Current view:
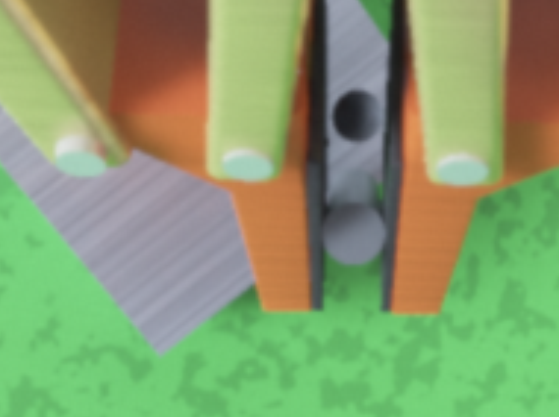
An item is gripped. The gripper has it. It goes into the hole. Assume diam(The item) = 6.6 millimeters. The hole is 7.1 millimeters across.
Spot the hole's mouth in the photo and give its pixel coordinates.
(357, 116)

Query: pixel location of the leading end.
(354, 192)

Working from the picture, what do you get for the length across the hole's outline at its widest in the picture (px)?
54

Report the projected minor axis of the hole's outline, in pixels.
51

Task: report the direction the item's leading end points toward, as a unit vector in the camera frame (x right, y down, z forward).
[0.02, -0.19, 0.98]

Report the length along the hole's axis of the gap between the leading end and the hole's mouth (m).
0.0022

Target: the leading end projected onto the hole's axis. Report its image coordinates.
(361, 117)

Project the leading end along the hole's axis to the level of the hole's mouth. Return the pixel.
(350, 190)

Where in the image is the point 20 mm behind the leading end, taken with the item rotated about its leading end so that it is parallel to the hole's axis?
(397, 213)

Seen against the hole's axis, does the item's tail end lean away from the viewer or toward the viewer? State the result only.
toward

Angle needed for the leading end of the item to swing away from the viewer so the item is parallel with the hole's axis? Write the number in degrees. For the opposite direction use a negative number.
-15
